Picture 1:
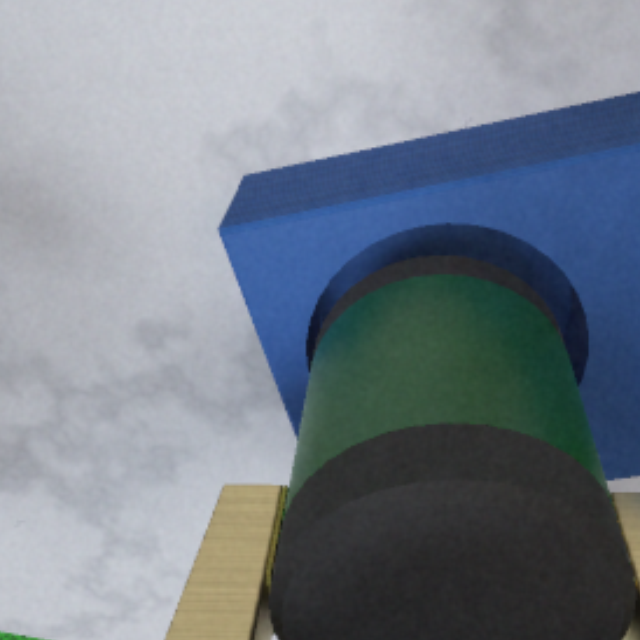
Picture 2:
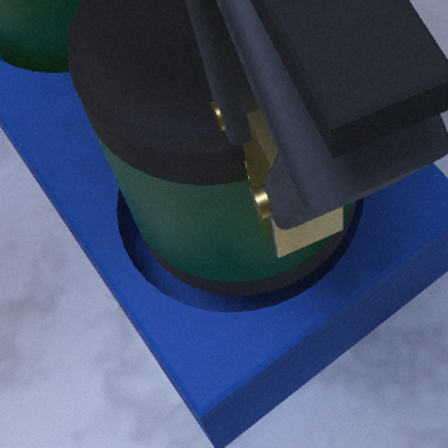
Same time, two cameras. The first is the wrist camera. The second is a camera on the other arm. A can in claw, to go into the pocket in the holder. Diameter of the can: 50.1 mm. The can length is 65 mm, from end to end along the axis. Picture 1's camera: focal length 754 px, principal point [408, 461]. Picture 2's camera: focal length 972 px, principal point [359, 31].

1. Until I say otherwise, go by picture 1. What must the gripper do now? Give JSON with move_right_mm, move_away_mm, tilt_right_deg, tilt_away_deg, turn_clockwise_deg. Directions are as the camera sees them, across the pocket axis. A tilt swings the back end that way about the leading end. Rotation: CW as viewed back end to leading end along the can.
{"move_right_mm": 1.8, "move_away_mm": -1.0, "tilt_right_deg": 0, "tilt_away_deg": 0, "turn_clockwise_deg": 0}
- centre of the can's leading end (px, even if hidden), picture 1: [438, 368]
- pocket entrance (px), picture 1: [446, 360]
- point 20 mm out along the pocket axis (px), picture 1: [450, 419]
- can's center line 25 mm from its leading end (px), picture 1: [442, 445]
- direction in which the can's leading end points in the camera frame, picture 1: [0.00, -0.64, 0.77]
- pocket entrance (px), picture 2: [240, 192]
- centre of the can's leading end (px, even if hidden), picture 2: [247, 194]
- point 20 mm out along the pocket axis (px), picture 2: [230, 149]
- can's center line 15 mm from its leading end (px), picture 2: [240, 162]
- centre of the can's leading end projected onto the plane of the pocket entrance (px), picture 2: [248, 196]
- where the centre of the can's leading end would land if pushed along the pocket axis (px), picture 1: [438, 364]
